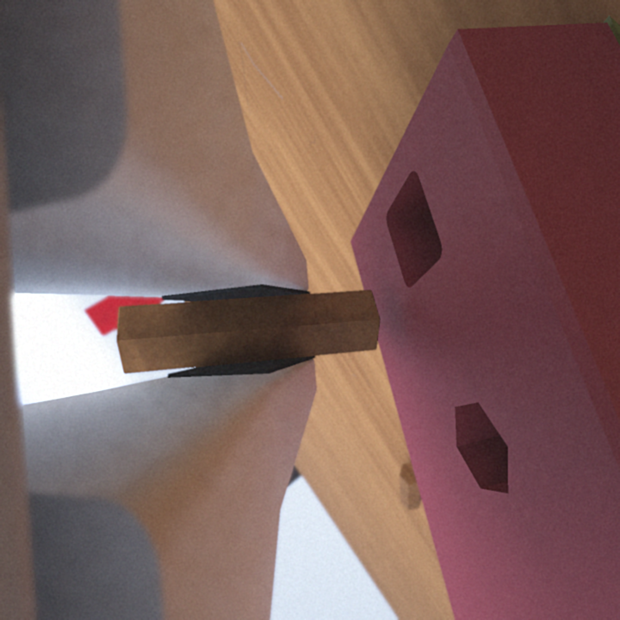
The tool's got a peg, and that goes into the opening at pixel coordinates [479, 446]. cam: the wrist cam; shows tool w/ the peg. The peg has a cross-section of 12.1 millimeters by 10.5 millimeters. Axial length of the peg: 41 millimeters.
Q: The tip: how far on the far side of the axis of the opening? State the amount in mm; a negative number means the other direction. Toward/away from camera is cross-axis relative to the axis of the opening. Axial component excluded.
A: 17
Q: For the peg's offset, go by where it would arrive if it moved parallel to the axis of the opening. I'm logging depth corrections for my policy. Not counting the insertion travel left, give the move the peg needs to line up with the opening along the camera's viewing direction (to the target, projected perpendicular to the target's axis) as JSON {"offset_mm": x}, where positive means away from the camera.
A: {"offset_mm": -17}
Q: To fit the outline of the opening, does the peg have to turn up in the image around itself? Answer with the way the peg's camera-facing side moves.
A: yes
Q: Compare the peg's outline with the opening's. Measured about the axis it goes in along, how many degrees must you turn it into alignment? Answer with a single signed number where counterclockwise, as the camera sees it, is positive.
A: +16 degrees
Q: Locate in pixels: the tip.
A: [368, 320]
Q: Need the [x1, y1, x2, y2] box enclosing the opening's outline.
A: [455, 402, 508, 492]
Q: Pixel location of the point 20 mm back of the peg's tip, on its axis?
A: [258, 329]
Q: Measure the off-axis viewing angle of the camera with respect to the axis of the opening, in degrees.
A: 62
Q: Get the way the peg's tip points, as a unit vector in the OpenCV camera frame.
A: [0.98, -0.07, 0.20]
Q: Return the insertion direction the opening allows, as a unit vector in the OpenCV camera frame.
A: [0.97, -0.17, 0.19]
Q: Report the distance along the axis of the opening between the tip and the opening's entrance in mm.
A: 5 mm
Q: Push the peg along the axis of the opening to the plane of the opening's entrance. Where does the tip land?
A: [392, 315]
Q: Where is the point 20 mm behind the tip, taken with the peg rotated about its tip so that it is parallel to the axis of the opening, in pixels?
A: [259, 340]
